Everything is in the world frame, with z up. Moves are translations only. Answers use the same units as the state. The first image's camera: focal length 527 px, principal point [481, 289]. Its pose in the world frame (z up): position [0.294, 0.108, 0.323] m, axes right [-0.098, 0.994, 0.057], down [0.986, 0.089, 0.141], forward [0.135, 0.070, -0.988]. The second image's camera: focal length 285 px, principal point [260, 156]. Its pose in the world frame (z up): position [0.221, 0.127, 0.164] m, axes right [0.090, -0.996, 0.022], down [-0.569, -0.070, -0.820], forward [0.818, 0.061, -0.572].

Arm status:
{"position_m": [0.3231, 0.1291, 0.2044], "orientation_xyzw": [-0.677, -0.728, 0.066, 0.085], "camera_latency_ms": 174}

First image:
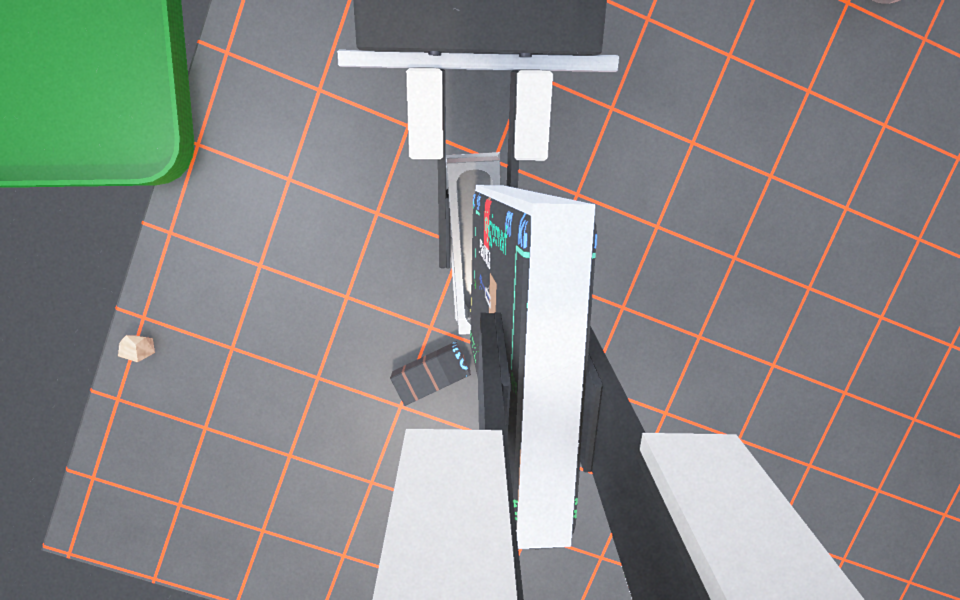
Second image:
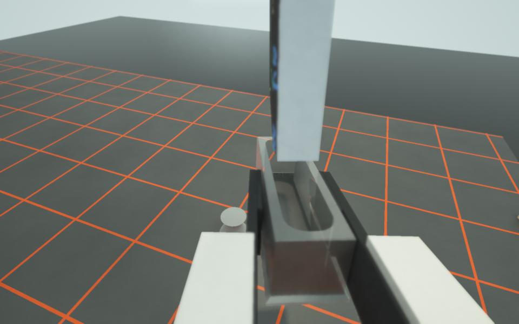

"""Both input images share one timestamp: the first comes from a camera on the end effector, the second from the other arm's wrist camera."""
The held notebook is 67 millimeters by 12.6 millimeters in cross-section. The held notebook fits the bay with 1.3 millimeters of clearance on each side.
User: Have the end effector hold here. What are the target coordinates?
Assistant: [0.3231, 0.1291, 0.2044]
